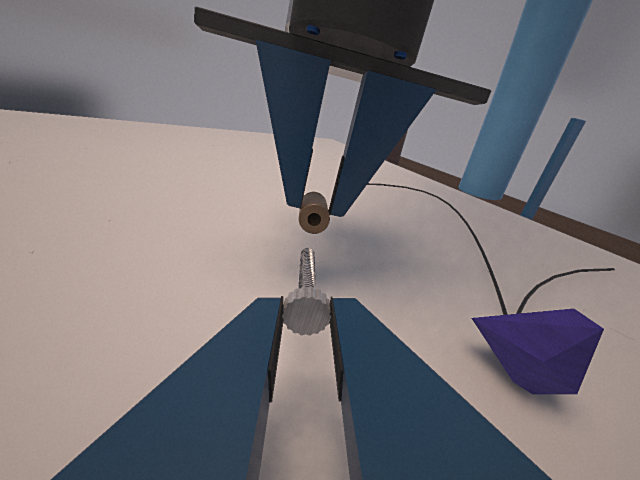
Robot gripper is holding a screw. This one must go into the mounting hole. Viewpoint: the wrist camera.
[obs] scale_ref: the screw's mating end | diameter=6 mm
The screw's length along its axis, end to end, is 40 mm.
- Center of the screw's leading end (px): (307, 253)
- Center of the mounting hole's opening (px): (314, 219)
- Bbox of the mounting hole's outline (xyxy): [307, 212, 321, 226]
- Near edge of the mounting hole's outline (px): (314, 212)
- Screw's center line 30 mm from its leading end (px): (306, 296)
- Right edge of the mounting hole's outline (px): (321, 219)
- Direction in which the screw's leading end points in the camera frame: [-0.03, -0.42, 0.91]
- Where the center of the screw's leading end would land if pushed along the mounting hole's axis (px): (307, 231)
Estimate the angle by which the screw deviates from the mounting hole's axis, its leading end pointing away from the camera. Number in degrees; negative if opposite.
-3
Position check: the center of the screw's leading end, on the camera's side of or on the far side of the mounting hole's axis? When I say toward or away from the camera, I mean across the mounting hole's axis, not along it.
Far side
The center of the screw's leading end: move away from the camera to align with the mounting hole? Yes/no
No
